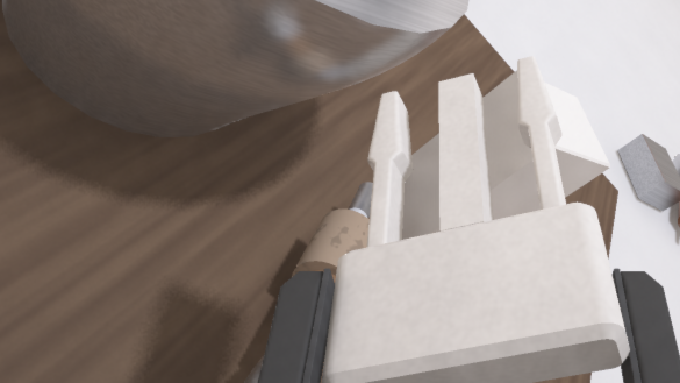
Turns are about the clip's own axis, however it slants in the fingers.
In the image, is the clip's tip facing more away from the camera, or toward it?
Away
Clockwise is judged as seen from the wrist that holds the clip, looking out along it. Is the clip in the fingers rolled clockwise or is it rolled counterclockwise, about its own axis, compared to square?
Counterclockwise
